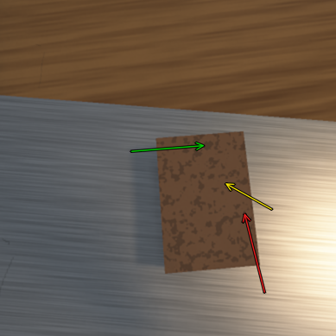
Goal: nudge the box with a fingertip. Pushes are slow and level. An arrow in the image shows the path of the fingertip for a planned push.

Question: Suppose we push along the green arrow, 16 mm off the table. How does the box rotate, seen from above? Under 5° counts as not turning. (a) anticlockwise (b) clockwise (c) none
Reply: b
